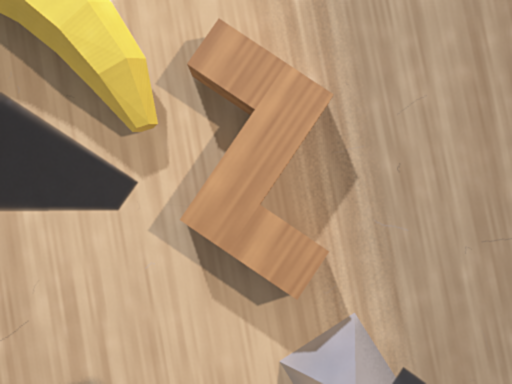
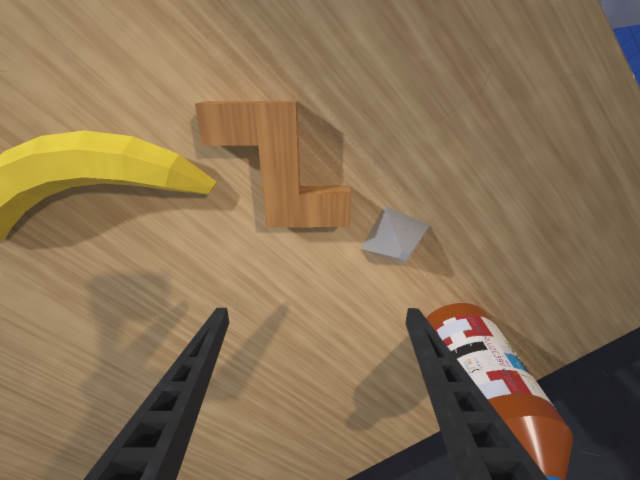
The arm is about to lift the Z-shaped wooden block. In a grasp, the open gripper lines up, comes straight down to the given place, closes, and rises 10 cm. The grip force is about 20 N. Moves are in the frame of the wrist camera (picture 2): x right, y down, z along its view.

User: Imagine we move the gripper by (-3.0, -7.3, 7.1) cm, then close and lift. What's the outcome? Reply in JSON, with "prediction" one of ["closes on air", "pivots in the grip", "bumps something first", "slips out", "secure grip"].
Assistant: {"prediction": "secure grip"}

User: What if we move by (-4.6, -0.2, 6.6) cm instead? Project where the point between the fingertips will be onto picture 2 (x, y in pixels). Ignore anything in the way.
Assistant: (242, 286)
